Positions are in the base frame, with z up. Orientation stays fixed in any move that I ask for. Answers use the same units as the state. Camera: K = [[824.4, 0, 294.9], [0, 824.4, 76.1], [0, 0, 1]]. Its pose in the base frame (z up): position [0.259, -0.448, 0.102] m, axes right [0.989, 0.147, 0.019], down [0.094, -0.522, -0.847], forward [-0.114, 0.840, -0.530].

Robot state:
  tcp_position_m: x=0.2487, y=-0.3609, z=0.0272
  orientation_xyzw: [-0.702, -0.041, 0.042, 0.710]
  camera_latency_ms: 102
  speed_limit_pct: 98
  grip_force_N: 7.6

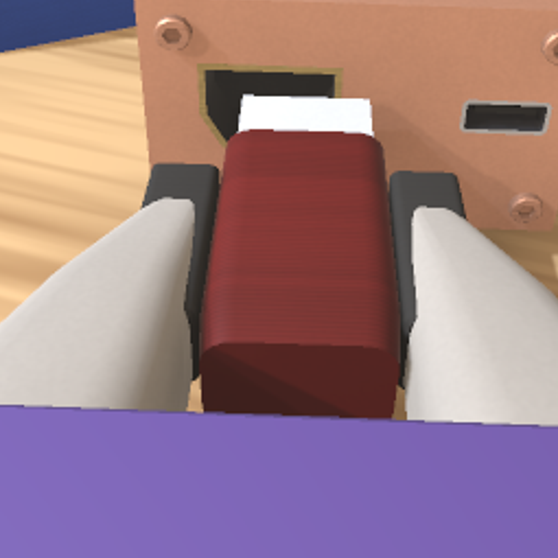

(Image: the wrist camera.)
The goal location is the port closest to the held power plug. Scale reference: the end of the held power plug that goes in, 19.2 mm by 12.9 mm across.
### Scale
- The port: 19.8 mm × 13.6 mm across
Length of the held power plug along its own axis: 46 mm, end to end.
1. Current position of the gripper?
x=0.2487, y=-0.3609, z=0.0272

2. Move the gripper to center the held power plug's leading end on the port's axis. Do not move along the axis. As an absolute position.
x=0.2431, y=-0.3615, z=0.0300

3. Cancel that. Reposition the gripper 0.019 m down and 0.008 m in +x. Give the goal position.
x=0.2567, y=-0.3609, z=0.0082
